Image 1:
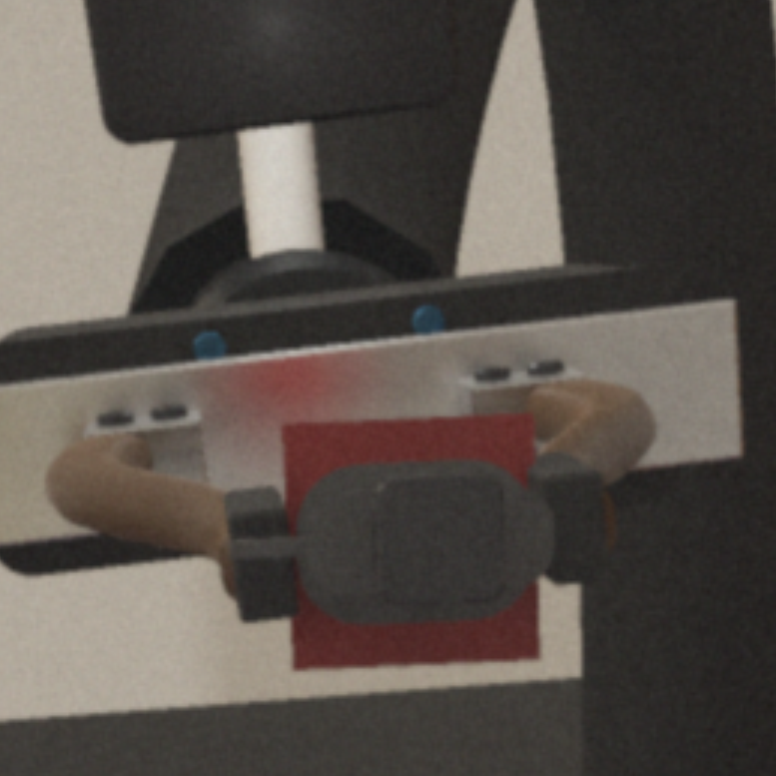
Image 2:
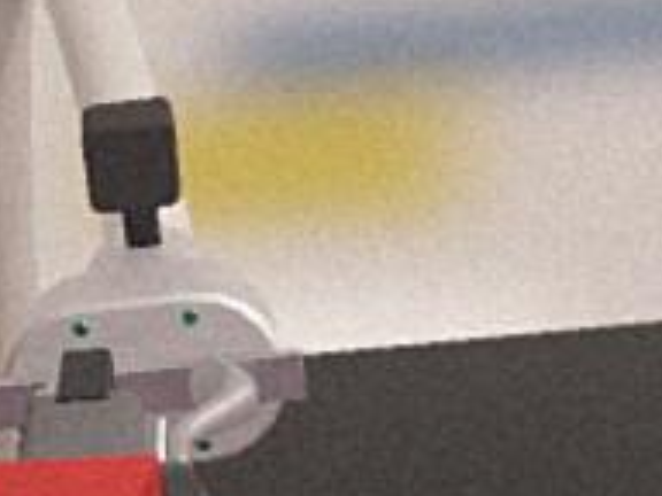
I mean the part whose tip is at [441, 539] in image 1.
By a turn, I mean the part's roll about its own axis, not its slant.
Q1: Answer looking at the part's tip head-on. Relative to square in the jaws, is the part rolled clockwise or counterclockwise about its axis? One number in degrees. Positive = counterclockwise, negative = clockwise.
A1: -4

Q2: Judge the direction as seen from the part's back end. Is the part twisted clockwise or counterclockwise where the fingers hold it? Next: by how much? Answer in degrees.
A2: 4 deg counterclockwise

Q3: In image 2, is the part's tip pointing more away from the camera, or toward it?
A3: away
